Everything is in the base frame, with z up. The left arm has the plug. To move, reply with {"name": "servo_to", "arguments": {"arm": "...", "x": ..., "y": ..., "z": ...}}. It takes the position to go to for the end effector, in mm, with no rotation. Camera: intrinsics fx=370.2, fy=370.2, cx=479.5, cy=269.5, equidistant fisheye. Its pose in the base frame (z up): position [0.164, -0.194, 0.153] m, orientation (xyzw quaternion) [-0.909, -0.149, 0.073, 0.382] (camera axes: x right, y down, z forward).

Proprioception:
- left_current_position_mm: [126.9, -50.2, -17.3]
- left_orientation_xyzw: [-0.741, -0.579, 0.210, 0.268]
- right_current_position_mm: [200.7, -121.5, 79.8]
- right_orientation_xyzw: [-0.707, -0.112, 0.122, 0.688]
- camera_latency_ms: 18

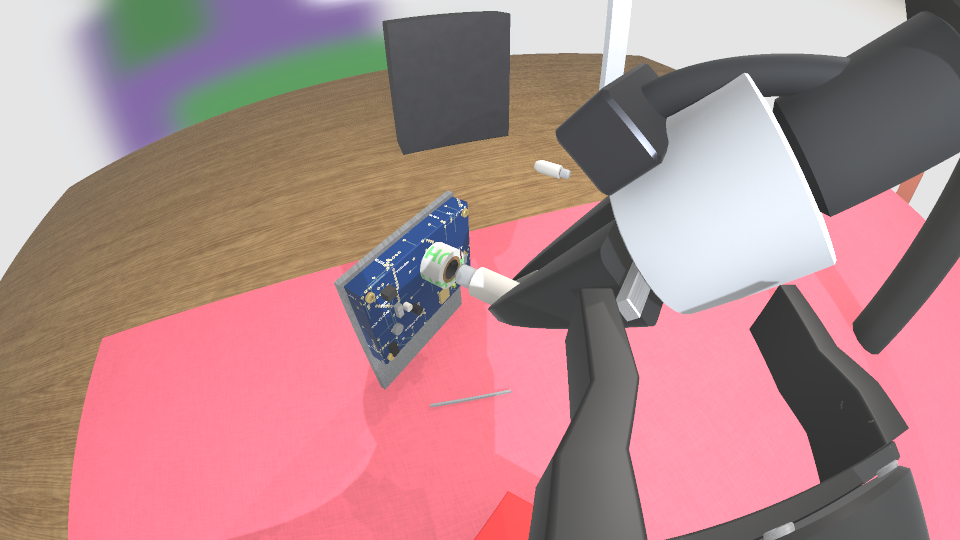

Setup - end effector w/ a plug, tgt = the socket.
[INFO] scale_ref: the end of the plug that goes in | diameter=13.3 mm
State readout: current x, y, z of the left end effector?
[126.9, -50.2, -17.3]
